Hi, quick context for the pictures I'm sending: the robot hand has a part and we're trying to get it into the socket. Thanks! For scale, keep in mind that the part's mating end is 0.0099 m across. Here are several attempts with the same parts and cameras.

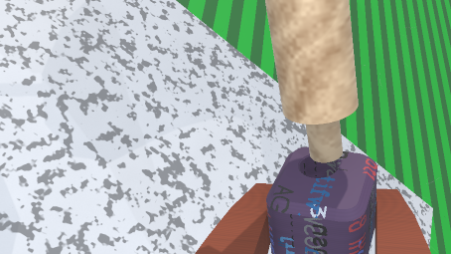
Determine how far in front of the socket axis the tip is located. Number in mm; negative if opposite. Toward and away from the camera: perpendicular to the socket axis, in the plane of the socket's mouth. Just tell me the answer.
-3.6

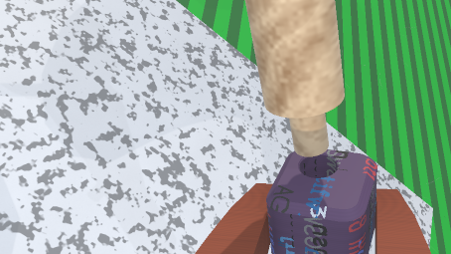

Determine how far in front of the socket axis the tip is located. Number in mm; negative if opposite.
2.2

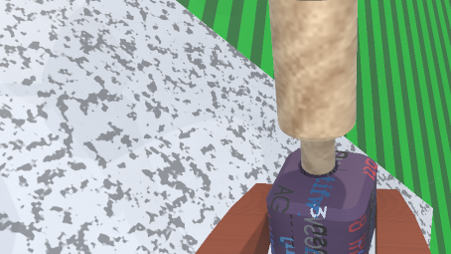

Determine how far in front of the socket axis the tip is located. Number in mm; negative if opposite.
0.0

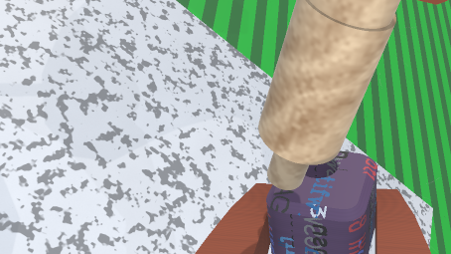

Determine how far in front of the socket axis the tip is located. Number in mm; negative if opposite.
11.0

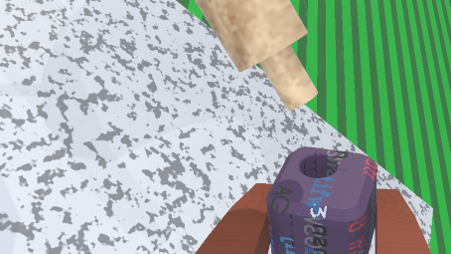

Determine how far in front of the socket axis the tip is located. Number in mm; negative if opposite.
-3.3

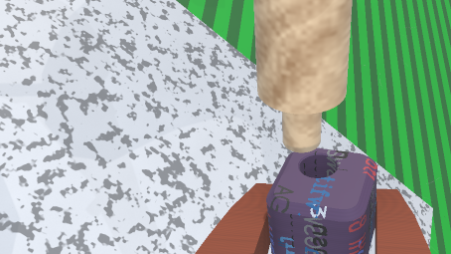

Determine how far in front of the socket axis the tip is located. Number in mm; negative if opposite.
10.8

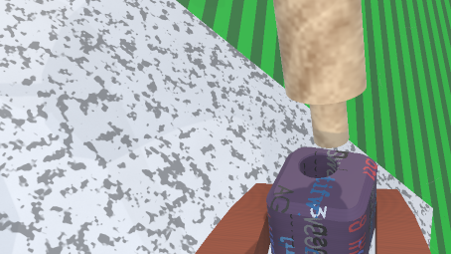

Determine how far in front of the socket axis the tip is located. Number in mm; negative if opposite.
3.0
